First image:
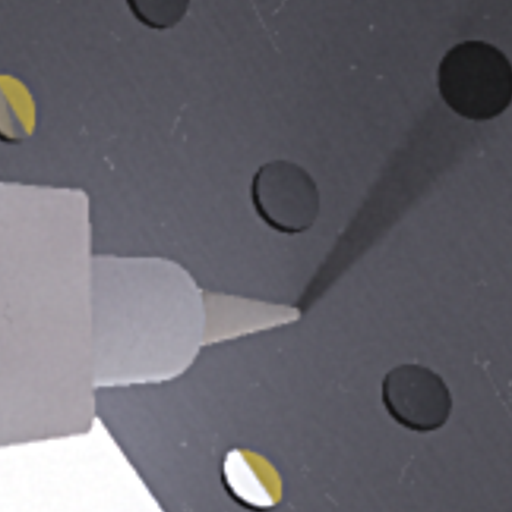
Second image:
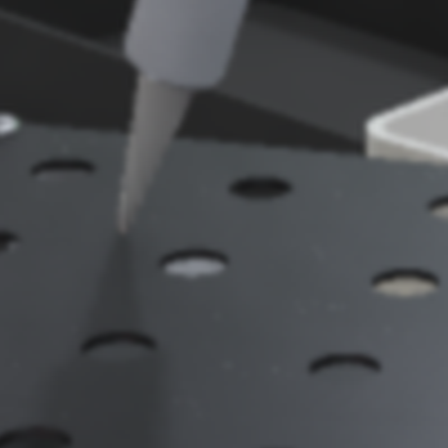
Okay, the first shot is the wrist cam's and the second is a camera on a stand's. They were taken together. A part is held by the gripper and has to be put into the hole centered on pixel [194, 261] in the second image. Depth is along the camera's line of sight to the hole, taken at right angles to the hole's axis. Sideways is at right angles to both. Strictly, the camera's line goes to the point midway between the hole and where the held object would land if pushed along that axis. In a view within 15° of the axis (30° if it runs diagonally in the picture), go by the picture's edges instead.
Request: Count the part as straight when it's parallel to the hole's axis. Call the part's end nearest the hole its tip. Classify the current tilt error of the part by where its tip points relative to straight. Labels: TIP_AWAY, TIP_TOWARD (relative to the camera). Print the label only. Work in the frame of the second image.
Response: TIP_AWAY
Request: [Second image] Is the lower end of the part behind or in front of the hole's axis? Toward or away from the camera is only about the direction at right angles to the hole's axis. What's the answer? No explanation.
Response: behind
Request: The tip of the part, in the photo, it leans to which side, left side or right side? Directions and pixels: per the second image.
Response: left
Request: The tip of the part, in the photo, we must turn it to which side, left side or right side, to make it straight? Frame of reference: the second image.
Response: right
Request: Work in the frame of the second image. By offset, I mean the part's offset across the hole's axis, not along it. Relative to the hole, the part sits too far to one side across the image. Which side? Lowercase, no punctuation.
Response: left
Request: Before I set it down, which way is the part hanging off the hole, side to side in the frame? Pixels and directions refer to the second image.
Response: Left
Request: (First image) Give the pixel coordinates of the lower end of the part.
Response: x=294, y=314
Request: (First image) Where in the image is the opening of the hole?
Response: x=285, y=197
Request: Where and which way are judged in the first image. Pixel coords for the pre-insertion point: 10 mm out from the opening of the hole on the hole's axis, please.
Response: x=246, y=224
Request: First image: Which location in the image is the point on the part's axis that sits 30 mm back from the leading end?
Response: x=149, y=319
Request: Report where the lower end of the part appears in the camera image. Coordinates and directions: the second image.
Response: x=122, y=229
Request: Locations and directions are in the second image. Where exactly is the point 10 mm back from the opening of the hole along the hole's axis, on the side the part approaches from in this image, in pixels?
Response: x=189, y=193
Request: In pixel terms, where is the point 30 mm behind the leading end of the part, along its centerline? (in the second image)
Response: x=176, y=51
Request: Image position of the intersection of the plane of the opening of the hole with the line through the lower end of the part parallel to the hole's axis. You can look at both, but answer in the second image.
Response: x=122, y=232
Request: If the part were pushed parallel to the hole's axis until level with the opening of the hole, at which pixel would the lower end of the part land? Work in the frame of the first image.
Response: x=295, y=312
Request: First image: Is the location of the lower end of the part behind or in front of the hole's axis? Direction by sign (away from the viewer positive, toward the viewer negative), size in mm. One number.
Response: 9.4
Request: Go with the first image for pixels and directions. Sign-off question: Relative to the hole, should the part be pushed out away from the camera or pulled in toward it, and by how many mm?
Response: In toward the camera, 9.4 mm
